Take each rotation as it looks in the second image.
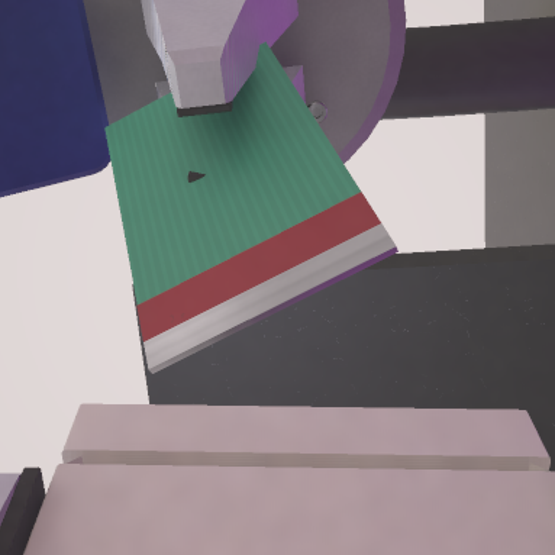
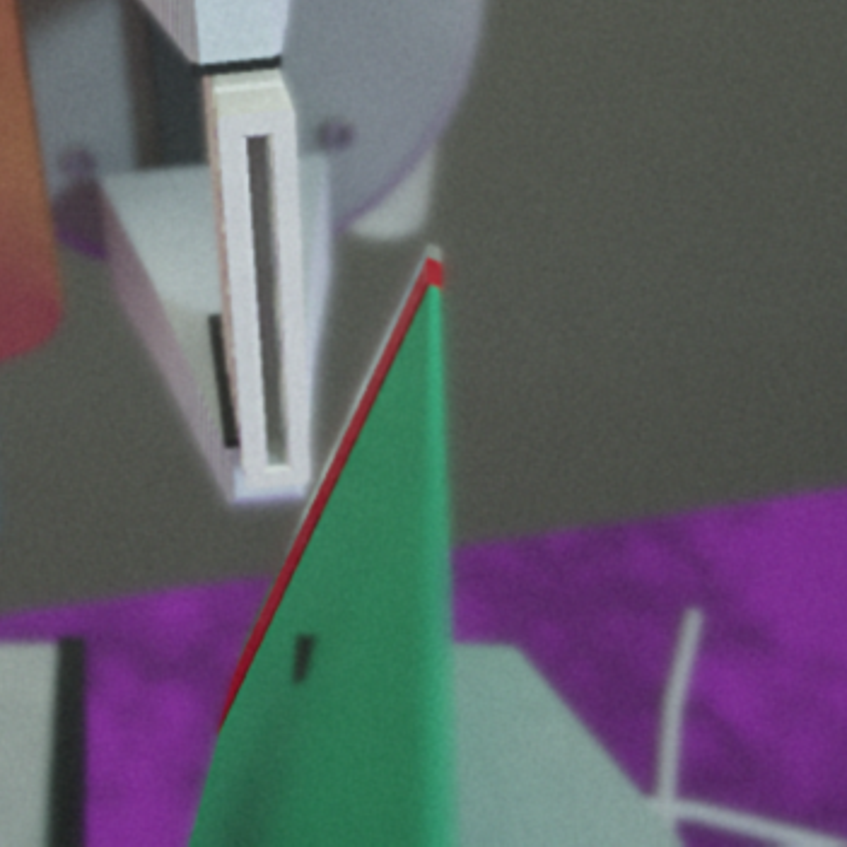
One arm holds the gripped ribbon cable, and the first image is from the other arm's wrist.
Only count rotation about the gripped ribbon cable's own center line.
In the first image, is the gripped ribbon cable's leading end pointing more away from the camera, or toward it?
toward
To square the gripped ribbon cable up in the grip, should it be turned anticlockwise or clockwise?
anticlockwise
